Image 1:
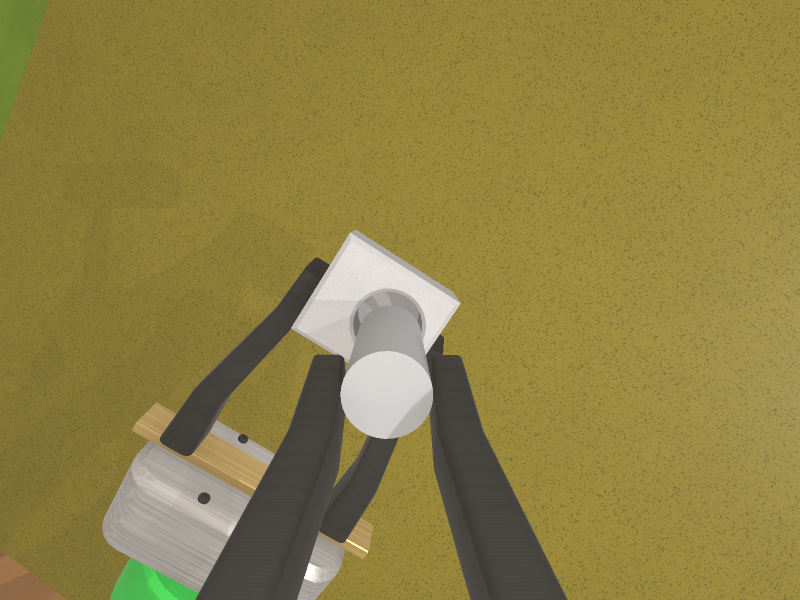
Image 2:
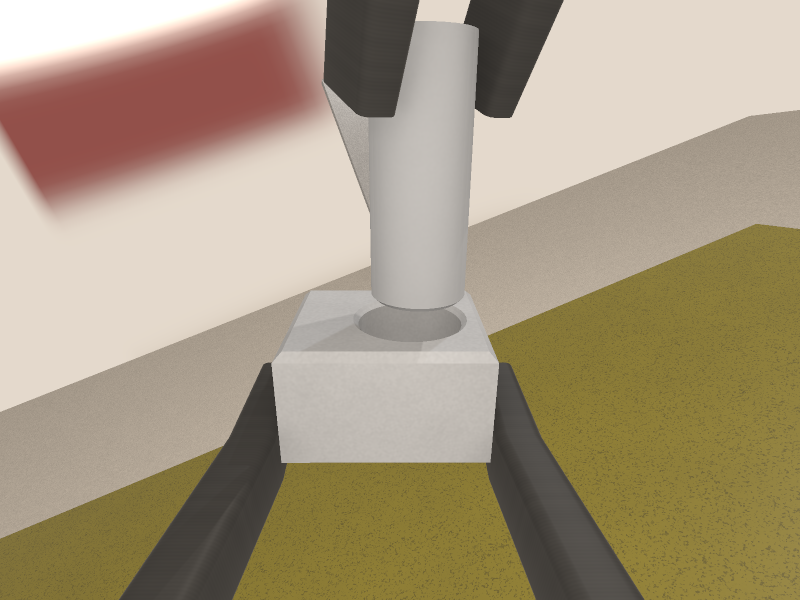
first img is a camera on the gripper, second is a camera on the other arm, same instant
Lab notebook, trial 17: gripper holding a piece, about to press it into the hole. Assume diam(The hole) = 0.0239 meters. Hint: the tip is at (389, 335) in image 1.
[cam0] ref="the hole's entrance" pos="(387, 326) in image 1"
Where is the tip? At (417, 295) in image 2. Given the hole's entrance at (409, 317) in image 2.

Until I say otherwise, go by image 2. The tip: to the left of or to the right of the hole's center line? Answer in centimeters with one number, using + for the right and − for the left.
0.2

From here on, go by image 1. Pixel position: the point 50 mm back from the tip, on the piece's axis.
(387, 391)

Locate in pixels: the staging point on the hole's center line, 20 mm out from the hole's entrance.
(386, 341)

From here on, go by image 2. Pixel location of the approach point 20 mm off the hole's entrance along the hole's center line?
(411, 232)

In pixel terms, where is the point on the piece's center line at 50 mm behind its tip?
(422, 48)

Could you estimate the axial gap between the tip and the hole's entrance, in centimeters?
0.6 cm

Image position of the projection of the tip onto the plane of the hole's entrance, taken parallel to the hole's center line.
(417, 319)

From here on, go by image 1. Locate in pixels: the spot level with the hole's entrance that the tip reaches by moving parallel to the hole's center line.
(390, 331)
